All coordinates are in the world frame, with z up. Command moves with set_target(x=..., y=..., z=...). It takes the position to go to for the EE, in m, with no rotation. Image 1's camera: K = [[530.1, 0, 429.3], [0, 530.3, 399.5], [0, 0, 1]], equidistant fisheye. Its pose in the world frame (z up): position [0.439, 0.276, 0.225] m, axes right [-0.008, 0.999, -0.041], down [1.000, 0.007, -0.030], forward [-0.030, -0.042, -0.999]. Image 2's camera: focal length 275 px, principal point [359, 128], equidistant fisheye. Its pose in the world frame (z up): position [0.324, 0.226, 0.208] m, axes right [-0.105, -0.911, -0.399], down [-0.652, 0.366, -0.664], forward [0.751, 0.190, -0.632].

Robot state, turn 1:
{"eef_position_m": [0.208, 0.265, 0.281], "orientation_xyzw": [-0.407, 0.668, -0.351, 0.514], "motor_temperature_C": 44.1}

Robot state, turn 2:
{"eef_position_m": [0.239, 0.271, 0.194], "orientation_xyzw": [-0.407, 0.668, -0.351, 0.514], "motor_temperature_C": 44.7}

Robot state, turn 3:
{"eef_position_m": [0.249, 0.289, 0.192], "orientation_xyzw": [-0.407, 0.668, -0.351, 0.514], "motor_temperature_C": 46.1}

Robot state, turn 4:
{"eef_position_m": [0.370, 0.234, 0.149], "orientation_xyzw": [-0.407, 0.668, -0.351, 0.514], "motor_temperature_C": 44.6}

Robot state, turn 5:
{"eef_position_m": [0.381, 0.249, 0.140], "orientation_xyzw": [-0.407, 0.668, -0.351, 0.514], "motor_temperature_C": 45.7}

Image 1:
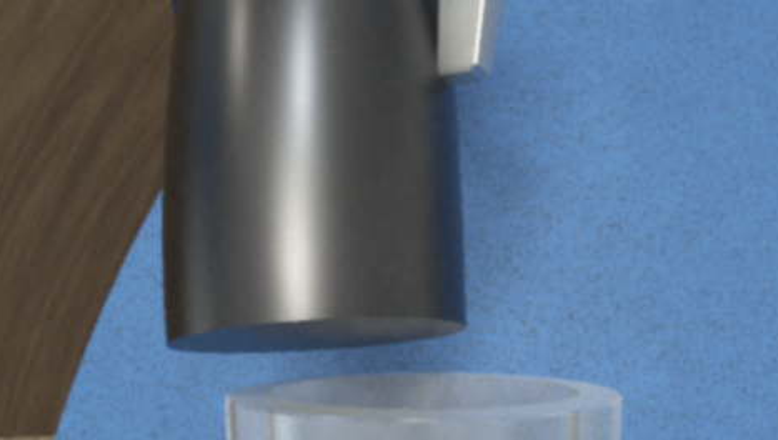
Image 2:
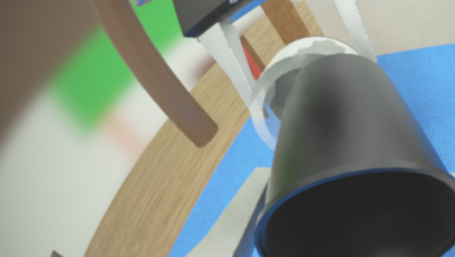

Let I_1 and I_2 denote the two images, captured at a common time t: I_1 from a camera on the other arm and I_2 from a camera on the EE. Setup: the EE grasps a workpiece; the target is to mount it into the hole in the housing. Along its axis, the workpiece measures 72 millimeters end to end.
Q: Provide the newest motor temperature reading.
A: 45.7 C
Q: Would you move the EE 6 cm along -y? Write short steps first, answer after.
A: Now at [0.381, 0.249, 0.140]
Move by [0.000, -0.060, 0.000]
x: 0.381 + 0.000 = 0.381
y: 0.249 - 0.060 = 0.189
z: 0.140 + 0.000 = 0.140
Final answer: set_target(x=0.381, y=0.189, z=0.140)
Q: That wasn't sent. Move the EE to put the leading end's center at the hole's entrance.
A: set_target(x=0.389, y=0.267, z=0.136)
